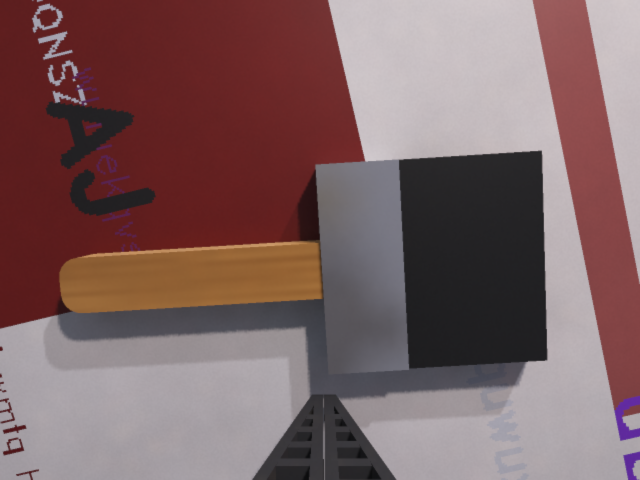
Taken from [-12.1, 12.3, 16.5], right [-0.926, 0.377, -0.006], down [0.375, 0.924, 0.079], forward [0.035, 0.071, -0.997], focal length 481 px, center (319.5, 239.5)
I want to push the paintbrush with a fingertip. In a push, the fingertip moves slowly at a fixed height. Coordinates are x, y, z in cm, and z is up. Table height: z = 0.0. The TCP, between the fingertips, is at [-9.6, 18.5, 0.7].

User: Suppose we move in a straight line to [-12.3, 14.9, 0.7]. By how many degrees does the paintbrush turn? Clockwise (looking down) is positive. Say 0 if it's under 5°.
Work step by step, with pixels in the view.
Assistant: The push goes from [323, 400] to [357, 272].
In the view, it goes mostly up.
The center of mass is at [356, 266].
The push's line passes through the center of mass.
Pushing up, through the center of mass, slides it with almost no turn.
Answer: 0
